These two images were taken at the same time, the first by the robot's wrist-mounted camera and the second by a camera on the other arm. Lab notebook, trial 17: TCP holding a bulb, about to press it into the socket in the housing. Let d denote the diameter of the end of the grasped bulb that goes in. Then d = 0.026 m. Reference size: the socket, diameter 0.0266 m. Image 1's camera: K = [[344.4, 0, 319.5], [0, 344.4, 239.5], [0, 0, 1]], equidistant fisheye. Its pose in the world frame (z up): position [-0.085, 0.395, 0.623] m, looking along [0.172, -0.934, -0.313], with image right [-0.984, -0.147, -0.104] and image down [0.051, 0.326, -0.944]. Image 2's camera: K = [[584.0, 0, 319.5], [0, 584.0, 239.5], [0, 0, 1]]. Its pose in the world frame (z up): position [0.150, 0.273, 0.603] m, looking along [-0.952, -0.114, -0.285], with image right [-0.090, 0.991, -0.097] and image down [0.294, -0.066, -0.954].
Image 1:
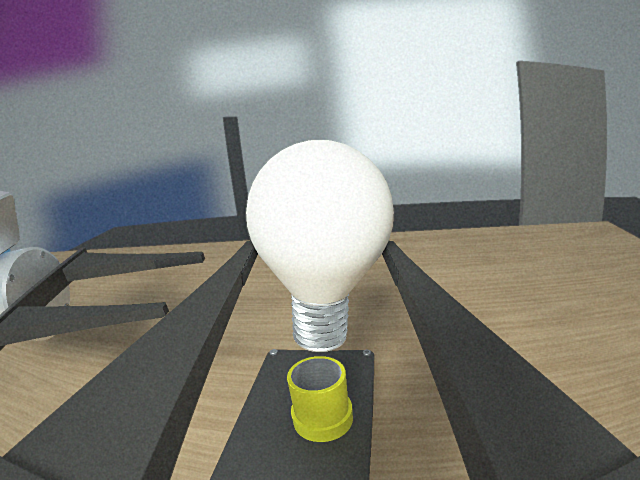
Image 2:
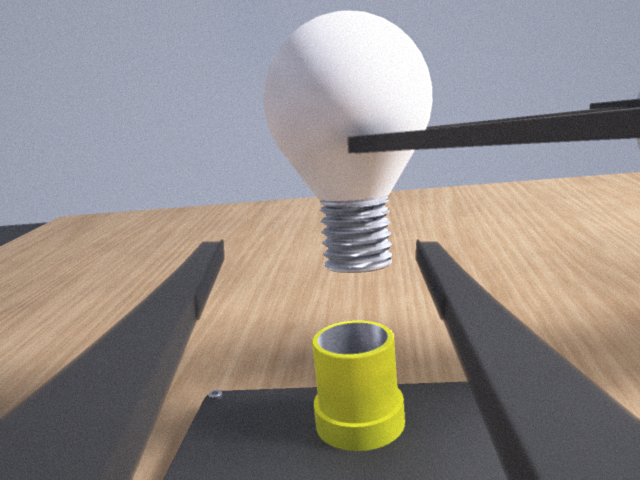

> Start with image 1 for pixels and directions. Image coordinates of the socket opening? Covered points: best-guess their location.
[316, 373]

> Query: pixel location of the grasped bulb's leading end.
[320, 337]

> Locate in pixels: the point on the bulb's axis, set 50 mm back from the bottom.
[320, 237]

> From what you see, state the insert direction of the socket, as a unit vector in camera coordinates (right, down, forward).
[0.10, 0.94, 0.31]

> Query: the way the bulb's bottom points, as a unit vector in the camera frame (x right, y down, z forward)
[0.00, 0.94, 0.34]

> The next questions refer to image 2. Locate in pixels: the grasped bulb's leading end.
[358, 265]

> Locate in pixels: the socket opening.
[352, 337]

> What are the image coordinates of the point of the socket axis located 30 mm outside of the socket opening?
[346, 262]

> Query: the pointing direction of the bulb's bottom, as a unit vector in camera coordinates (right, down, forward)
[0.08, 0.98, 0.18]

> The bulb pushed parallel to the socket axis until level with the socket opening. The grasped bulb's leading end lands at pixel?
[363, 330]

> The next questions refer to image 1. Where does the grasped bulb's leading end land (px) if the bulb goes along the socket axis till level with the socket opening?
[325, 378]

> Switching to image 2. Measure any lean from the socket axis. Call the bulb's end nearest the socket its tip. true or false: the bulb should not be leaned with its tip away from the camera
false

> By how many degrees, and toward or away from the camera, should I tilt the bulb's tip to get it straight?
6.1 degrees, away from the camera.

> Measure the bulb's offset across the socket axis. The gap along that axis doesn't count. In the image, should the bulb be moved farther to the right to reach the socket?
No

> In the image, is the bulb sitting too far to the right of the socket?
Yes

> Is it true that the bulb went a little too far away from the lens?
Yes

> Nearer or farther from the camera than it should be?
farther

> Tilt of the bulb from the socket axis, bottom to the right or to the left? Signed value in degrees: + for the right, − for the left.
-0.9
